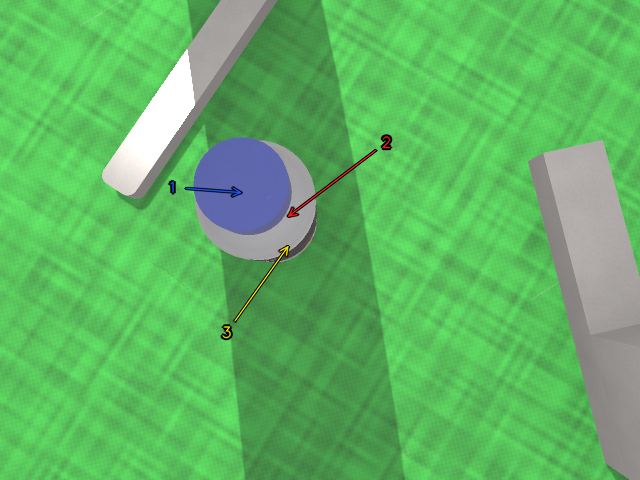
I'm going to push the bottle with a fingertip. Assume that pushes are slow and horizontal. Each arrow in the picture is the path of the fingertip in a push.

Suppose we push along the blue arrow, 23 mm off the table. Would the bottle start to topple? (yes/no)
no
